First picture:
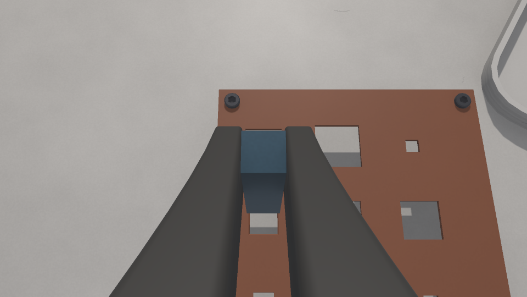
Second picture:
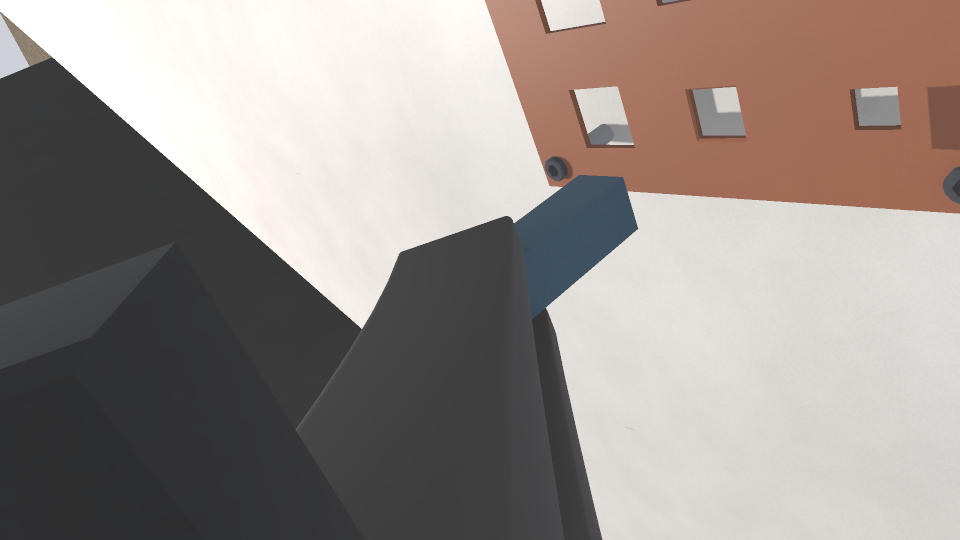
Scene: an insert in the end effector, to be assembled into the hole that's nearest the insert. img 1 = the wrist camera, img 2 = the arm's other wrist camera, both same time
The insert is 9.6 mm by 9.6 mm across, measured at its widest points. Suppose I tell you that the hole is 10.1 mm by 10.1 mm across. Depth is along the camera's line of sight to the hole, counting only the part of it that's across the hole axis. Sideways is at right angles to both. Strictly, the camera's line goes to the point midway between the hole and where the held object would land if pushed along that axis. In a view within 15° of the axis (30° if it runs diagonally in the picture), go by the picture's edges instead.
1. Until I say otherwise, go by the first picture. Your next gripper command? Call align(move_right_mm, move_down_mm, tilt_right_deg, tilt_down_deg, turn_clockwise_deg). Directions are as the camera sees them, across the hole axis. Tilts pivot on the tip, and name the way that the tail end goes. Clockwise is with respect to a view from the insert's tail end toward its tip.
align(0.1, 0.0, 0, 0, 0)
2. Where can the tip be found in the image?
(263, 197)
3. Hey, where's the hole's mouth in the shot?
(263, 219)
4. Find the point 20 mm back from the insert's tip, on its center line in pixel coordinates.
(263, 177)
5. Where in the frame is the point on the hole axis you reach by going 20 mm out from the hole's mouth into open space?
(263, 207)
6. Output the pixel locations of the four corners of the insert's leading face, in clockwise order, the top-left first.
(247, 181), (279, 181), (279, 213), (246, 213)
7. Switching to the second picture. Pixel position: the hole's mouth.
(715, 114)
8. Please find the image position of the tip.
(608, 201)
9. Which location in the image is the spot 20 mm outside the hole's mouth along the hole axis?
(653, 165)
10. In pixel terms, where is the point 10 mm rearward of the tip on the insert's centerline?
(569, 232)
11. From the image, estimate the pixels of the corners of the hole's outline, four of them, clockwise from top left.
(687, 91), (734, 87), (745, 139), (698, 139)
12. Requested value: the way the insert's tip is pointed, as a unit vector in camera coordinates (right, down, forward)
[0.70, -0.54, 0.46]
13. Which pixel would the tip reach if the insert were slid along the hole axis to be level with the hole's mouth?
(716, 115)
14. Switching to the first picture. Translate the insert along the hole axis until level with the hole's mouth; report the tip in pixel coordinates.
(263, 219)
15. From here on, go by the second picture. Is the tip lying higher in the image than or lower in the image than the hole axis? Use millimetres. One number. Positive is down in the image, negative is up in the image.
+0.1
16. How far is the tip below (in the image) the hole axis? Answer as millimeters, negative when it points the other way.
+0.1
